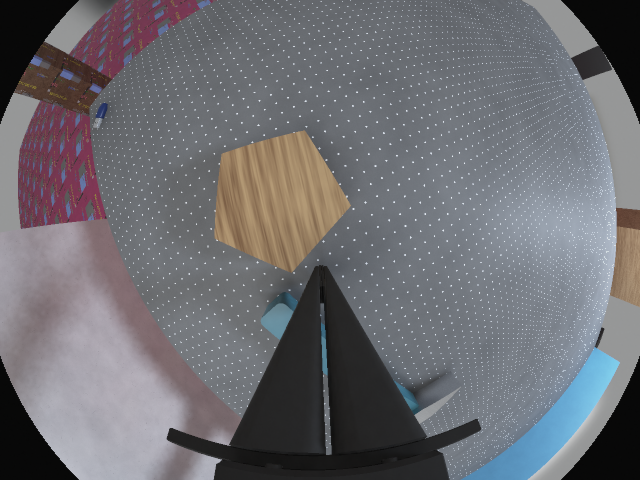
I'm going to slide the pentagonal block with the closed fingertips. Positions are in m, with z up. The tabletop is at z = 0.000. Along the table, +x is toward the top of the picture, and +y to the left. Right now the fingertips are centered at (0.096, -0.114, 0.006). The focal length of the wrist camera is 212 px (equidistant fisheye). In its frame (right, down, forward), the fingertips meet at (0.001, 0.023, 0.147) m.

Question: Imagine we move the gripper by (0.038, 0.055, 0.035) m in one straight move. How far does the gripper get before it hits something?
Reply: About 0.013 m
